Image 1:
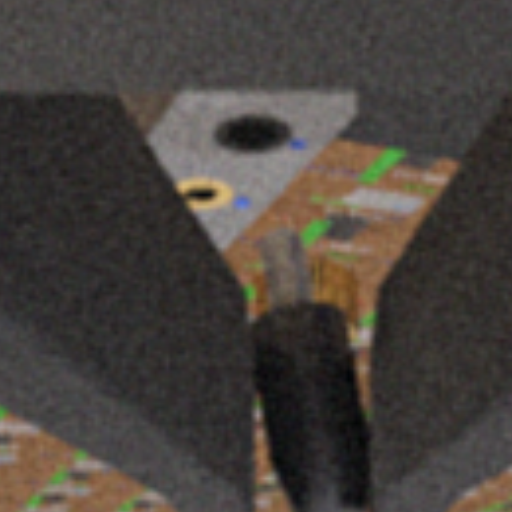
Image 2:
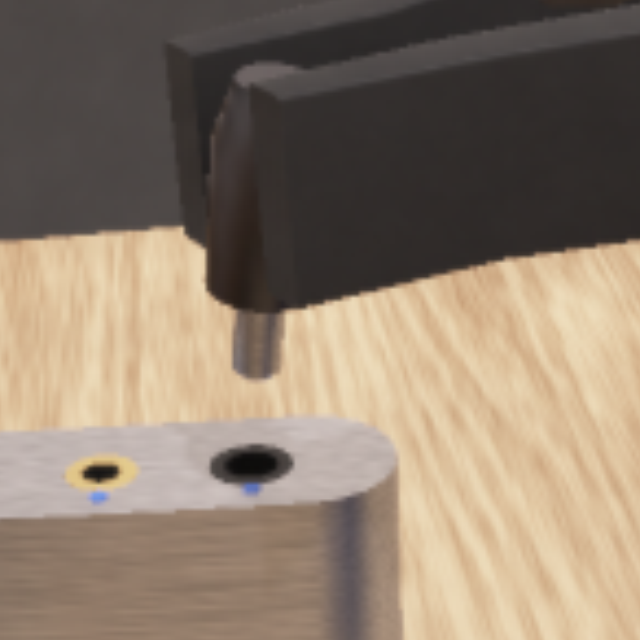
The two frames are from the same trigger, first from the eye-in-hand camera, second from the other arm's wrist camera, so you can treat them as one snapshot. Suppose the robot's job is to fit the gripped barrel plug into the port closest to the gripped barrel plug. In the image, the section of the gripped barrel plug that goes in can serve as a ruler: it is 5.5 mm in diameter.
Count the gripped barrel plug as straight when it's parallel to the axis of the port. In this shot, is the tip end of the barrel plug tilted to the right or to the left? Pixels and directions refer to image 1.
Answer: It's tilted to the left.

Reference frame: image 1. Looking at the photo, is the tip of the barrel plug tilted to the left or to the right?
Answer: To the left.

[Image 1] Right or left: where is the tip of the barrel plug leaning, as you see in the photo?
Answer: left

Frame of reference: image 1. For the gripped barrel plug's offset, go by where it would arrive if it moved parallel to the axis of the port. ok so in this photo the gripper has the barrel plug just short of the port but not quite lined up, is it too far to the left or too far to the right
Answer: too far to the right

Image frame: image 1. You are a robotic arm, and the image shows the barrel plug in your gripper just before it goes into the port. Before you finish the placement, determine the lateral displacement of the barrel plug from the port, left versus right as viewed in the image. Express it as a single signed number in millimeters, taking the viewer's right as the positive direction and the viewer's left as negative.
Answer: +2.8 mm

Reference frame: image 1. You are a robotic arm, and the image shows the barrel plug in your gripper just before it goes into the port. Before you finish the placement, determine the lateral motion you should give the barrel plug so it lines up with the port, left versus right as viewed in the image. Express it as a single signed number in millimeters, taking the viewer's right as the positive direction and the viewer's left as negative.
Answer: -2.8 mm

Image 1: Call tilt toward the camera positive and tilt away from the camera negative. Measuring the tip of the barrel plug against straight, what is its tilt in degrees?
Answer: -3°
